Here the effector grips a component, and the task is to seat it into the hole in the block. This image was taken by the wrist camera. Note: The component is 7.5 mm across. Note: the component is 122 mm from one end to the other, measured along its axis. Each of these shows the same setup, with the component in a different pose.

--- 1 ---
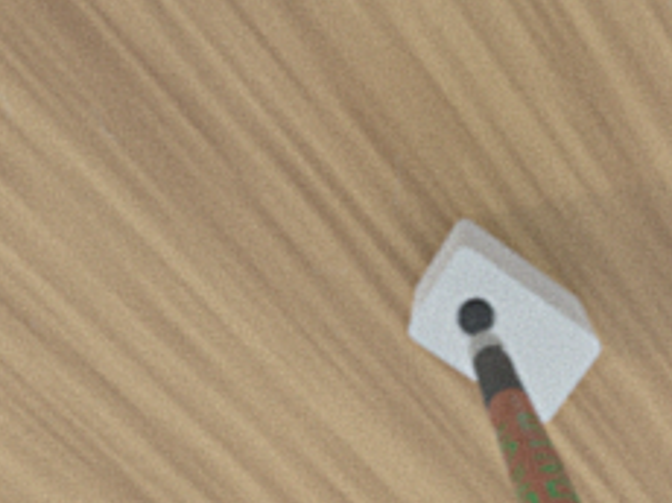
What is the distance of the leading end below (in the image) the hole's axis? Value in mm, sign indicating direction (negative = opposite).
2.4

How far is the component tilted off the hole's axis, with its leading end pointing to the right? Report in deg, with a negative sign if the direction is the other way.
-4.5

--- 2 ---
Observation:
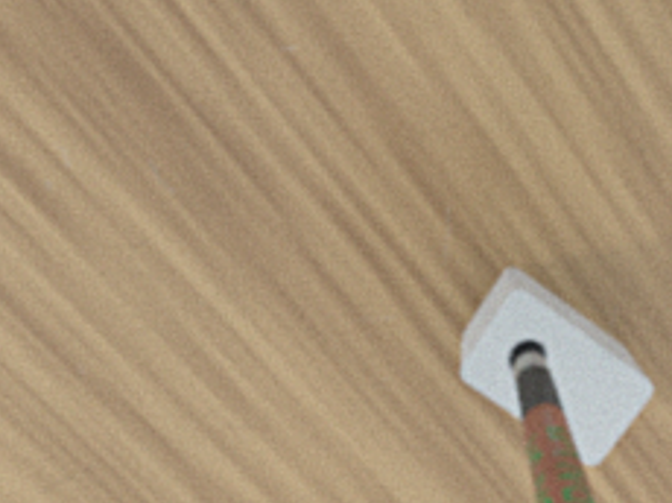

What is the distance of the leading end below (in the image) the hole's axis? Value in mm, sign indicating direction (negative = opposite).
0.0

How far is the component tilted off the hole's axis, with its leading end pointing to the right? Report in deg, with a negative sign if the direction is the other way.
0.0

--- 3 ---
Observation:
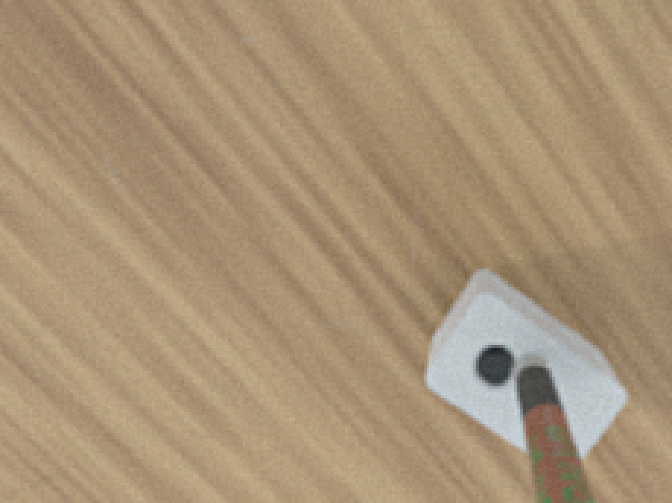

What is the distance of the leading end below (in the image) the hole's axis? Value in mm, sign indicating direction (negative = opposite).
0.7

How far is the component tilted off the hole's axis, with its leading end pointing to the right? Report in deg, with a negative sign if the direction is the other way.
0.0

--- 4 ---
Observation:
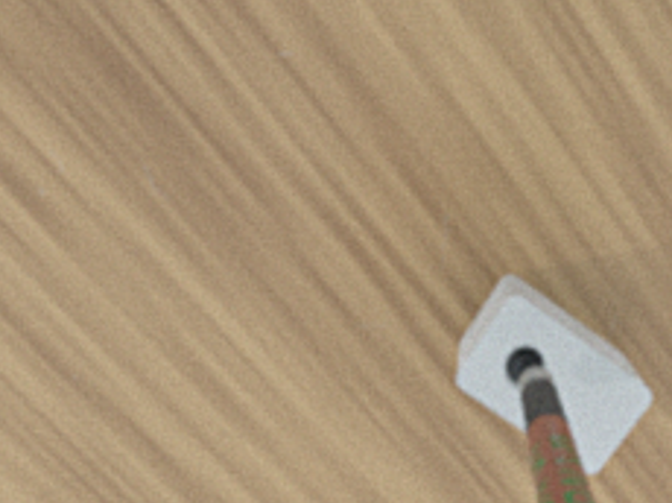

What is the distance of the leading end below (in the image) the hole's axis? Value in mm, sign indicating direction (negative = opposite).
2.2

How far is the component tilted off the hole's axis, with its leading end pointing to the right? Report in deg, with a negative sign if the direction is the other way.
0.3

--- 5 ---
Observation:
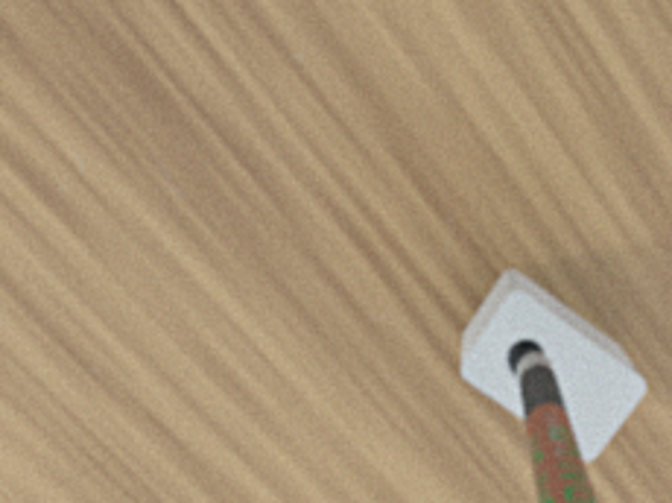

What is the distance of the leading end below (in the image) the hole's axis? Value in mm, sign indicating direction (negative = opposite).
-1.3

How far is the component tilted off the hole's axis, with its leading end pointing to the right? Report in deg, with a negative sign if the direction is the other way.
0.2

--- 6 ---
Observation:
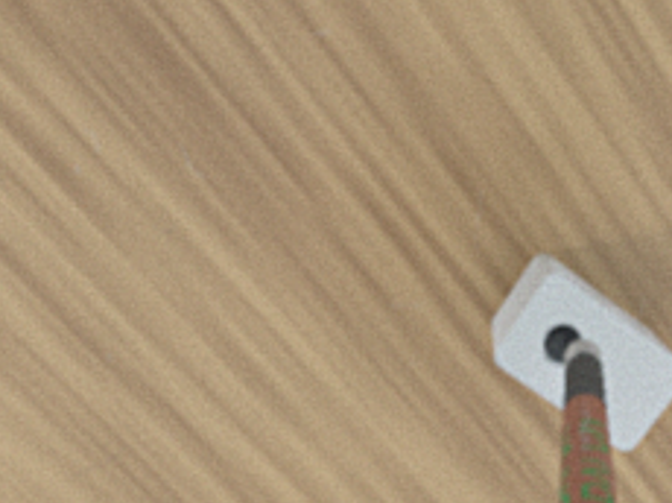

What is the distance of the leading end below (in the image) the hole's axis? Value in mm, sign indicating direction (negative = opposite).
0.4

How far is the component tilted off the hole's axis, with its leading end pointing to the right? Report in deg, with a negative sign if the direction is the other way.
5.7

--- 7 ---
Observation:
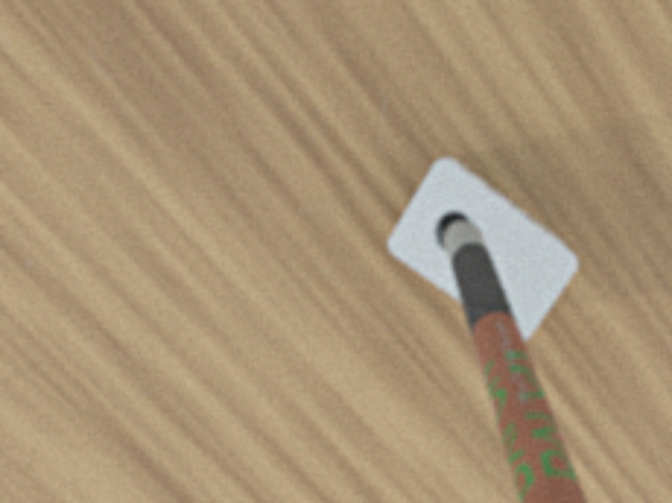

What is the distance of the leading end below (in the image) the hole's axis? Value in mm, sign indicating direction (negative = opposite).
-1.3

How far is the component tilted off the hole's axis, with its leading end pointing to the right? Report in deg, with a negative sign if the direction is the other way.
-7.4

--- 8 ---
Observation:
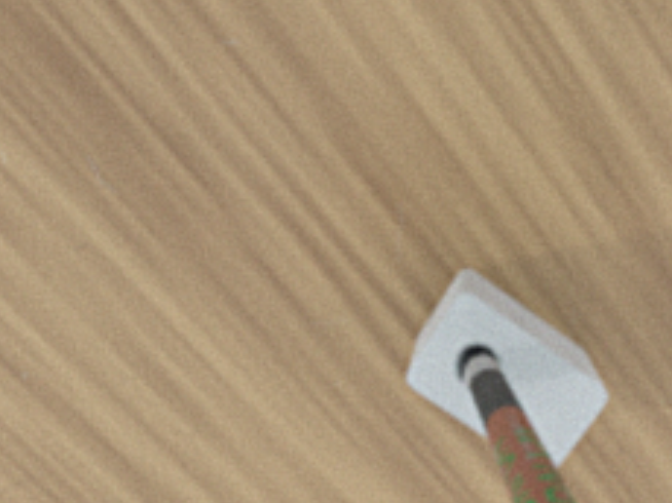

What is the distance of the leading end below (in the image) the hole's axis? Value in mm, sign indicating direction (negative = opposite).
1.1

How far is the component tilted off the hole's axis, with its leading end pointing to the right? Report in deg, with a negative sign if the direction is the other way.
-5.5
